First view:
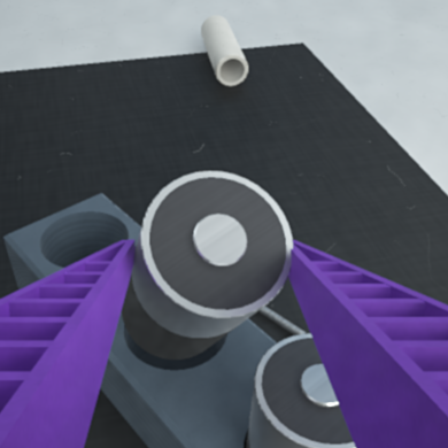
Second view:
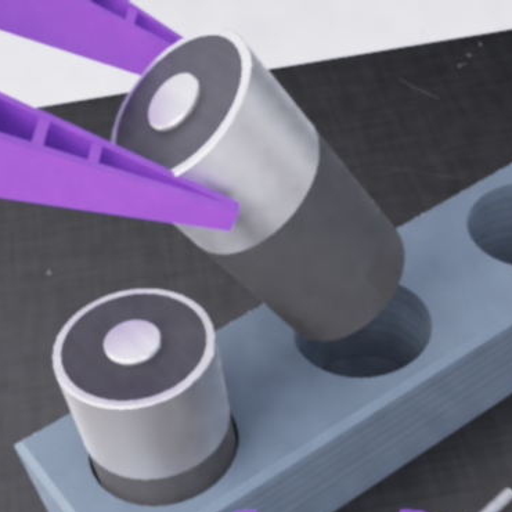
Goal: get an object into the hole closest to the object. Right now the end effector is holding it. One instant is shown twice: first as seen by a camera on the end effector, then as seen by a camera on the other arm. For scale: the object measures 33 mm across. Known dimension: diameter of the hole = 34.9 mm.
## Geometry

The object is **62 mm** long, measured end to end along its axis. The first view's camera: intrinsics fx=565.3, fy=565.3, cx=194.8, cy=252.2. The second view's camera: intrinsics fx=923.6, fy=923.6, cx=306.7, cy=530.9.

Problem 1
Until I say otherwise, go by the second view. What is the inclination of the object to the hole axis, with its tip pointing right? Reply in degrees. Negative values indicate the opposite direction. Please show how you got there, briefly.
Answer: Tip at [342, 278]
50 mm back along its center line: [212, 142]
If it were straight, that would be at [336, 75]
The difference has a component of 125.1 px left
At about 5.21 px/mm, that's 125.1 / 5.21 = 24.0 mm
Its tail end leans asin(24.0 / 50) = 29° that way, so its tip points right
=> 29

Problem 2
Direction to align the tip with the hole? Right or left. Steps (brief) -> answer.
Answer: Tip at [342, 278], hole at [361, 325]
Gap along the axis ≈ 15.2 mm
Pushed straight in, it lands at [344, 325]
Its miss has a component of 17.8 px left
Scale that way ≈ 4.02 px/mm
Offset = 17.8 / 4.02 = 4.4 mm
=> right

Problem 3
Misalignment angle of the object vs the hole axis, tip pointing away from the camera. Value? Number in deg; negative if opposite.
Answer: 12
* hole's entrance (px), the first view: [175, 327]
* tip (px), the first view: [174, 306]
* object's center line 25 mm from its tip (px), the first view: [188, 285]
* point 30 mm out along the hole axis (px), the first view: [173, 262]
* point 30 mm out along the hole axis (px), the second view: [360, 226]
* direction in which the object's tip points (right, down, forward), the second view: [0.53, 0.31, 0.79]
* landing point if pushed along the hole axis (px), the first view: [175, 337]

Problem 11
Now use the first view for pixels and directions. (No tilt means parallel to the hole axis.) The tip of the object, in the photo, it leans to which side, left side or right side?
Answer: left

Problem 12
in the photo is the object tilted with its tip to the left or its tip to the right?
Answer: left
